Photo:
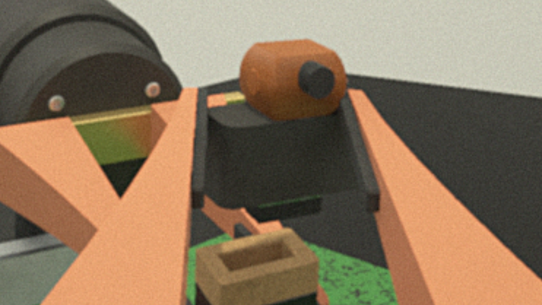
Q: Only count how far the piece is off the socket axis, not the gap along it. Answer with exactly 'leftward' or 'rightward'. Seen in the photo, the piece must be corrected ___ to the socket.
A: leftward
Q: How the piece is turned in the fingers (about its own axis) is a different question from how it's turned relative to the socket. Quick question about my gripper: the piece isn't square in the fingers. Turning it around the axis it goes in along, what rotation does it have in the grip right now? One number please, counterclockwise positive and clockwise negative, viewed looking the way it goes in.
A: 27°
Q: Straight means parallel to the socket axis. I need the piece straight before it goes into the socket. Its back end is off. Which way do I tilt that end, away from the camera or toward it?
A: Toward the camera.
